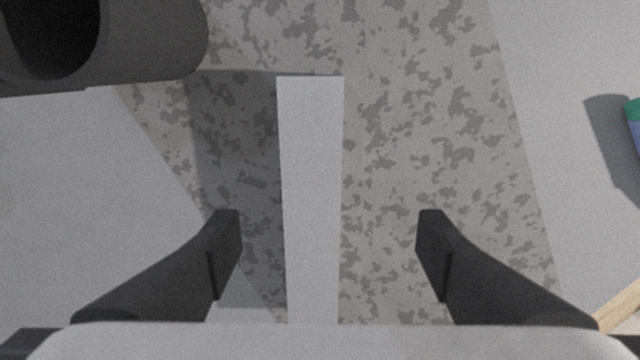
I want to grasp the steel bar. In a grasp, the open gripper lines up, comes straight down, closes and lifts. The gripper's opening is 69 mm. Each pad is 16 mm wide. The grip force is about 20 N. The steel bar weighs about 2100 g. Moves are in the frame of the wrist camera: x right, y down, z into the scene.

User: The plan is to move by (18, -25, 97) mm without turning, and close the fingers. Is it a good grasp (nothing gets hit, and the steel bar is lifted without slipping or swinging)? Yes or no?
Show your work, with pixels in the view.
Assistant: Open fingertips: (301, 173) and (397, 173)
Their height above the table: 20 mm
Way in: a finger hits the steel bar at (289, 190).
Answer: No

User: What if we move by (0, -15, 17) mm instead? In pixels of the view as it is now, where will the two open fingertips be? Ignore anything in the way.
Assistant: (251, 190) and (403, 190)

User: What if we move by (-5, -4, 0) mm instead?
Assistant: (229, 220) and (404, 220)

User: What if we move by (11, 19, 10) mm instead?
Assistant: (271, 271) and (433, 272)

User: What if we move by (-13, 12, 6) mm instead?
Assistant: (214, 255) and (380, 256)
